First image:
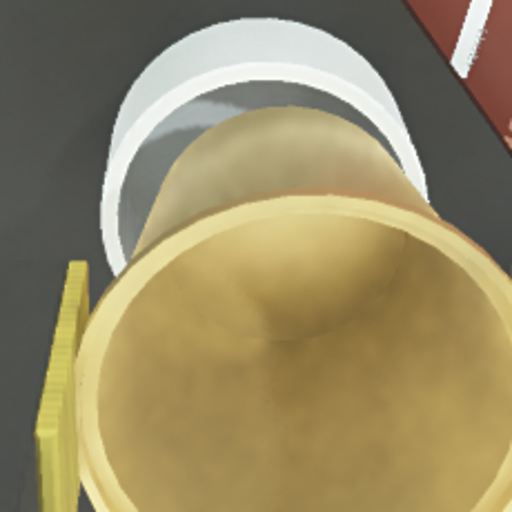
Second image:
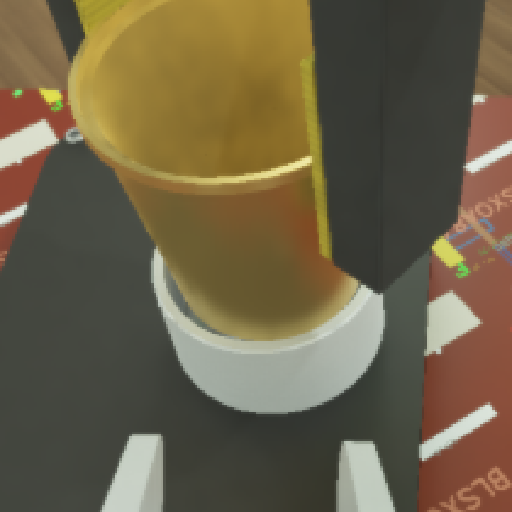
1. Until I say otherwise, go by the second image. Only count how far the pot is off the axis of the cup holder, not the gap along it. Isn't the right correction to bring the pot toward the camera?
No
